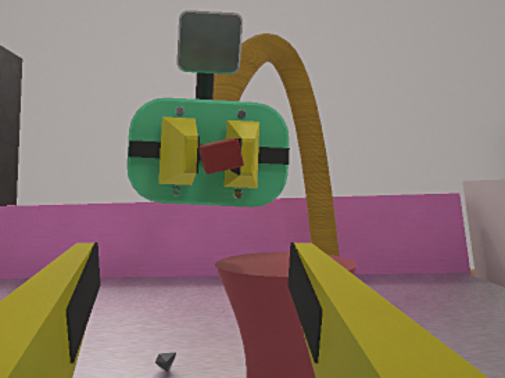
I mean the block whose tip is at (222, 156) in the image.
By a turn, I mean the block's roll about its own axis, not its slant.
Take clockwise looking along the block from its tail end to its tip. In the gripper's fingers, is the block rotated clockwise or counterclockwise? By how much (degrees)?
Clockwise, 16°

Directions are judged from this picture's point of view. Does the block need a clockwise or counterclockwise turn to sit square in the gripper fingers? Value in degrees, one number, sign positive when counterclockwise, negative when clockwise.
-16
